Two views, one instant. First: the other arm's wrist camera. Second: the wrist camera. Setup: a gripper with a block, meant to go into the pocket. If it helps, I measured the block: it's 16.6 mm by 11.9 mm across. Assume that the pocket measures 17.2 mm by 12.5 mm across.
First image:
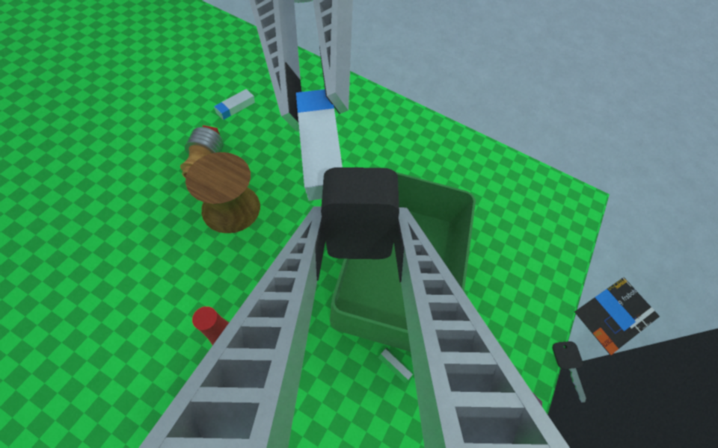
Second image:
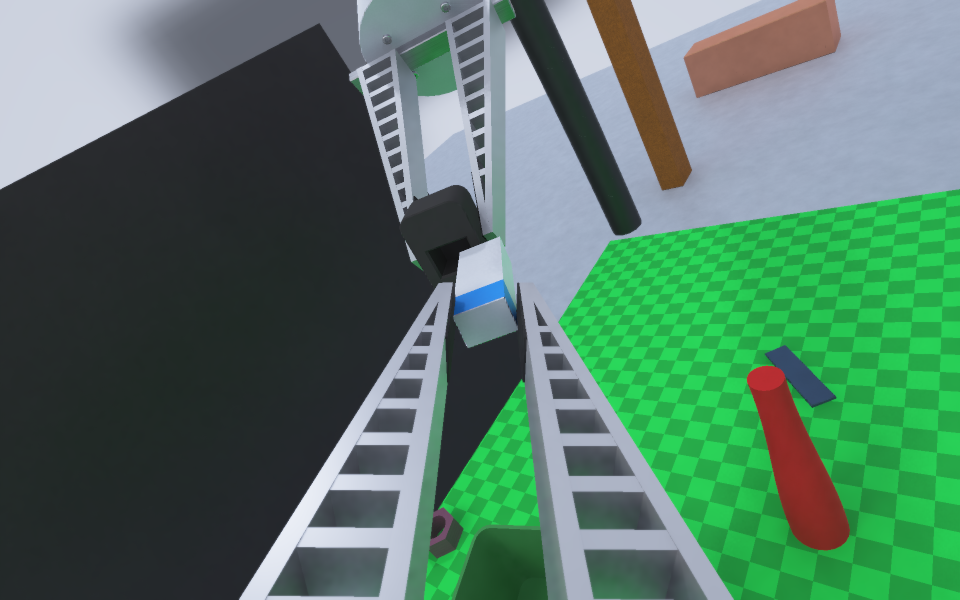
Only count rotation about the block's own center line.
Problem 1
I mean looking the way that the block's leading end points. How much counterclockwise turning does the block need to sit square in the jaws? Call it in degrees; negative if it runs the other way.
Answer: -22.6

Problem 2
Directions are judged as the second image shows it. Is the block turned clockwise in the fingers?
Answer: no

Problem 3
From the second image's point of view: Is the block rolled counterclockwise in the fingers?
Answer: yes

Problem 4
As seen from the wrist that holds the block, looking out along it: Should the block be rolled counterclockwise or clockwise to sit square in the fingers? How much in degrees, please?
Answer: 22.6° clockwise
